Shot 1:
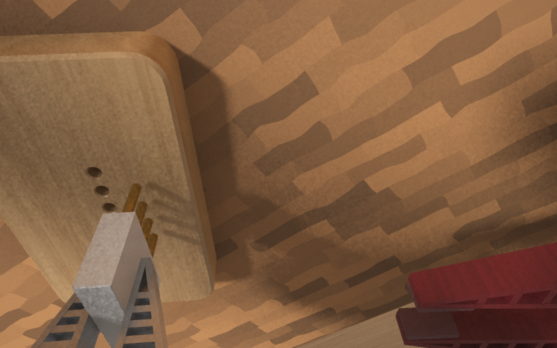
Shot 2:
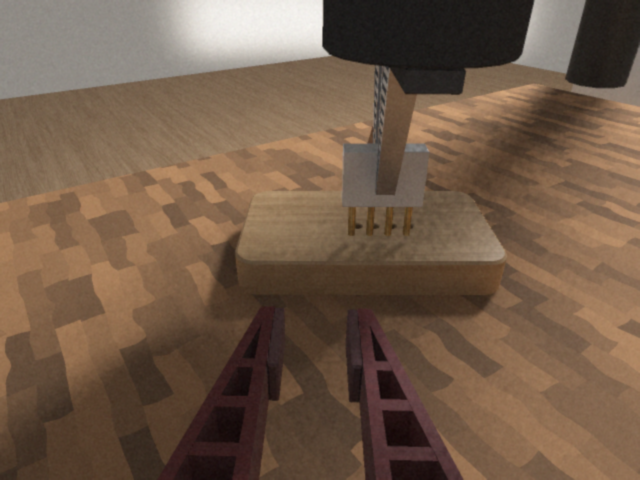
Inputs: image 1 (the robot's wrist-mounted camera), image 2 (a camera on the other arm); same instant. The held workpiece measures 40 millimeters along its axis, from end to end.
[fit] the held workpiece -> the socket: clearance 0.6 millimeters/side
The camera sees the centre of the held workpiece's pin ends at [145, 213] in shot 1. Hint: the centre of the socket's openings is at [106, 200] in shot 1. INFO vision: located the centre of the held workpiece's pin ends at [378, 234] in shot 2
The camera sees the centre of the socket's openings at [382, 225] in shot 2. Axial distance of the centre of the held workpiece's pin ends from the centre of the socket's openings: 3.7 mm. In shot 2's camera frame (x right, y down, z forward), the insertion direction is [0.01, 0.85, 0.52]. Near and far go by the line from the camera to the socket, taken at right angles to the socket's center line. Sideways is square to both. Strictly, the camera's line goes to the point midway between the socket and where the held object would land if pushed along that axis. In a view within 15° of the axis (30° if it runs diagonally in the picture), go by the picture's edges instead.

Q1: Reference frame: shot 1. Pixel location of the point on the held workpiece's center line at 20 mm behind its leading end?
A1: [131, 260]

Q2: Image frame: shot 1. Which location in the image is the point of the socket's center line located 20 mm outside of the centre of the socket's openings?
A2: [86, 245]

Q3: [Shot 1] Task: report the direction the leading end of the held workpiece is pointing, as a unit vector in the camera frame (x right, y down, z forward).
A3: [-0.07, -0.63, 0.77]

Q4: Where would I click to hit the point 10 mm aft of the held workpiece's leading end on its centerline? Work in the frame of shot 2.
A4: [380, 214]

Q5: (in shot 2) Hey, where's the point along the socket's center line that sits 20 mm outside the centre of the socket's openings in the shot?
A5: [386, 187]

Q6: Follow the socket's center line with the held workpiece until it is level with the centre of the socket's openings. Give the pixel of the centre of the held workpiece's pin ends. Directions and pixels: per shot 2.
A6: [378, 241]

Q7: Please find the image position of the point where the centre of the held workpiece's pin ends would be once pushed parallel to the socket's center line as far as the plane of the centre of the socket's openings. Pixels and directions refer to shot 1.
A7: [147, 205]

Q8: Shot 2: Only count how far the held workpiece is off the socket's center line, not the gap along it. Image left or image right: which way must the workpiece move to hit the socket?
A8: Image right

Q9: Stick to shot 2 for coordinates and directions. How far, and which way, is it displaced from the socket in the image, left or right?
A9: 1.6 mm left

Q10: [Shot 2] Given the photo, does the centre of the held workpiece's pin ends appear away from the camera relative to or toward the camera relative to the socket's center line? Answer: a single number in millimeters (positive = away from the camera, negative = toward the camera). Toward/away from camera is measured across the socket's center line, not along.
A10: -13.7

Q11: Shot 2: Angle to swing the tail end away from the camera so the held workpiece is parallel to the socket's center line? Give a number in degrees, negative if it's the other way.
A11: 0.0
